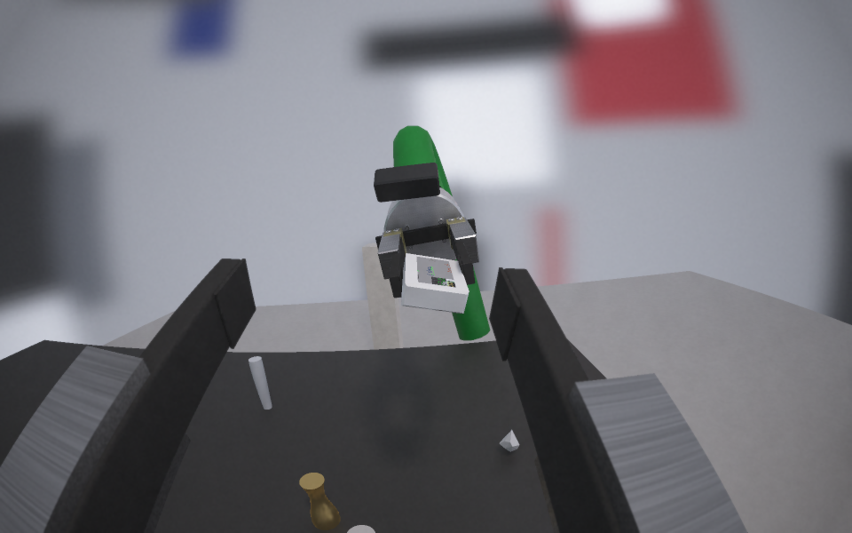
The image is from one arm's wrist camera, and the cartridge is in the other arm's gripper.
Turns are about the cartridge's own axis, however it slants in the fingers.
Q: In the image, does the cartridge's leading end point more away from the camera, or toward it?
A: Toward
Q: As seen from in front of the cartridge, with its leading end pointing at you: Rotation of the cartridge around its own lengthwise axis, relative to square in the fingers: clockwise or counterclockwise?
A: Clockwise
